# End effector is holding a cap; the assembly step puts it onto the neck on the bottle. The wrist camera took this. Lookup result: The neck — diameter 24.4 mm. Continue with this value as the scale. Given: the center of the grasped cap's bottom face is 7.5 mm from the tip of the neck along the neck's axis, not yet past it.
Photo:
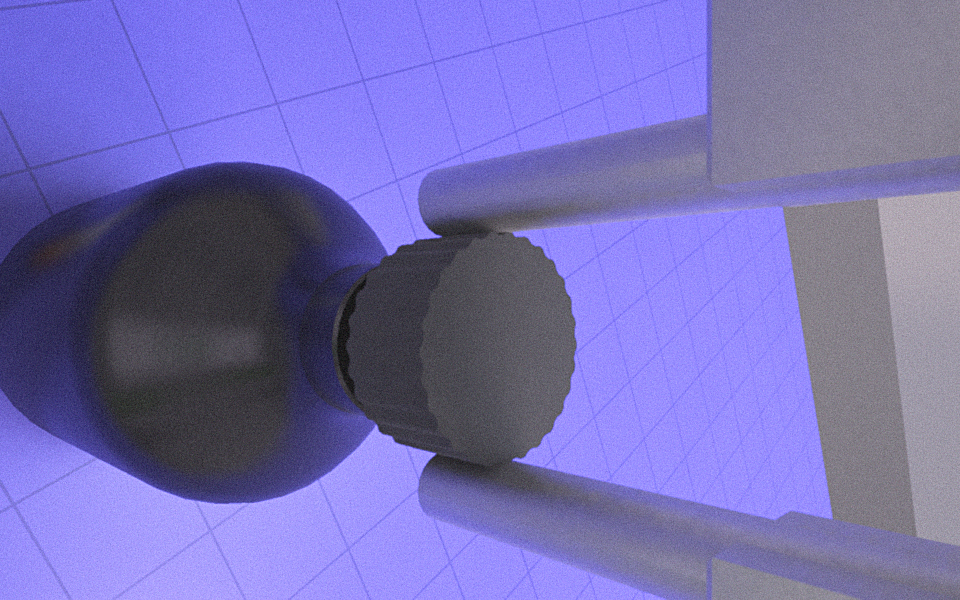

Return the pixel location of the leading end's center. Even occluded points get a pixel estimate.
(434,343)

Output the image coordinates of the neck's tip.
(401,341)

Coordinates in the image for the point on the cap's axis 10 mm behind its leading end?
(483,346)

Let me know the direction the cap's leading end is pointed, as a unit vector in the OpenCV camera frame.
[-0.72, 0.00, 0.70]

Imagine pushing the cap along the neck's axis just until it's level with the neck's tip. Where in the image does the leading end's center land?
(401,340)

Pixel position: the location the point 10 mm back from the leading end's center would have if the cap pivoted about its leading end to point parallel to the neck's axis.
(483,346)

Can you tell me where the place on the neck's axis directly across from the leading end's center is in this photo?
(434,343)
